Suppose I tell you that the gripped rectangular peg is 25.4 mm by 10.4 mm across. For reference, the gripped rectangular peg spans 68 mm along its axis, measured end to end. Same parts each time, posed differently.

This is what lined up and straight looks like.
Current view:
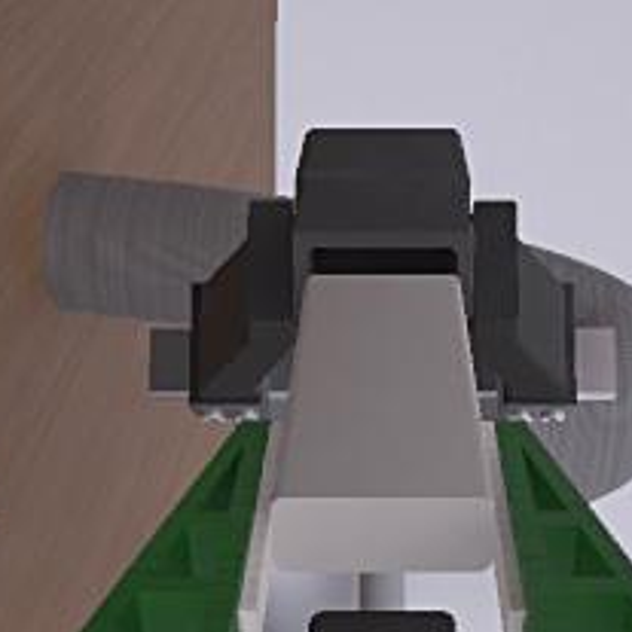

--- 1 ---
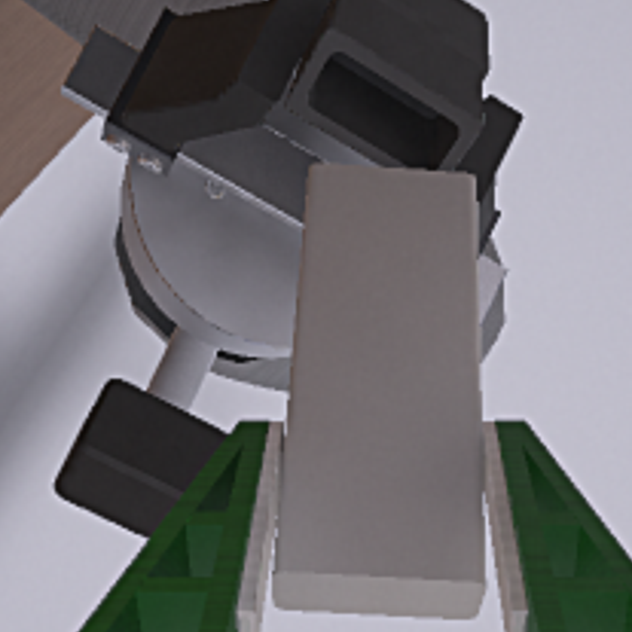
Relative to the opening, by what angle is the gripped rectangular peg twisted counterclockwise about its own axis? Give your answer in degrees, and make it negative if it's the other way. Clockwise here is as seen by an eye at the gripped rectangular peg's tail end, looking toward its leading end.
26
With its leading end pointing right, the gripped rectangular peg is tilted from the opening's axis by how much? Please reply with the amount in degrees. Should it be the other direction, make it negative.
-5
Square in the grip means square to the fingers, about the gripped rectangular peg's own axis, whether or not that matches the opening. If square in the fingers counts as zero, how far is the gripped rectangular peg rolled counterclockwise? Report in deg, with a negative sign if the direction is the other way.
-4
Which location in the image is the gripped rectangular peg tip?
(390, 193)
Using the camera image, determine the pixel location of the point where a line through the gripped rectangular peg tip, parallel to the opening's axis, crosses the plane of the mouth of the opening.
(400, 123)
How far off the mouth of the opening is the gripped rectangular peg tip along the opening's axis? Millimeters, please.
31 mm

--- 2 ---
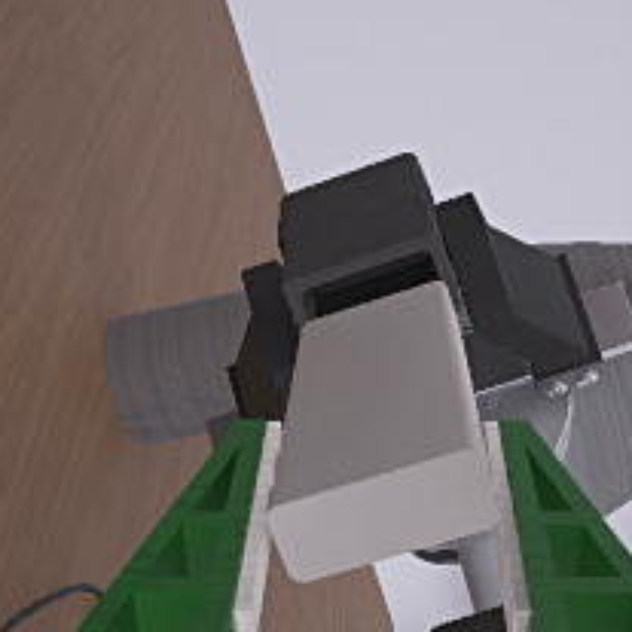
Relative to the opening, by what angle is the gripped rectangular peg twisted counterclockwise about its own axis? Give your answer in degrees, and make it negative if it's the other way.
0
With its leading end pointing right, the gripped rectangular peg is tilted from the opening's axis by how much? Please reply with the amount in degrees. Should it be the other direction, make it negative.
3
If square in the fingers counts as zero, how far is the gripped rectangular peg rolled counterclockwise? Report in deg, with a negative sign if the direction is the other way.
18
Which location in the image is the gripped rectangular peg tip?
(380, 330)
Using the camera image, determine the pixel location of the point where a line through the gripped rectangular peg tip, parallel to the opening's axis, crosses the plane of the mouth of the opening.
(372, 280)
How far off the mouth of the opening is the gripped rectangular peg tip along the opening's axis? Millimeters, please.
27 mm
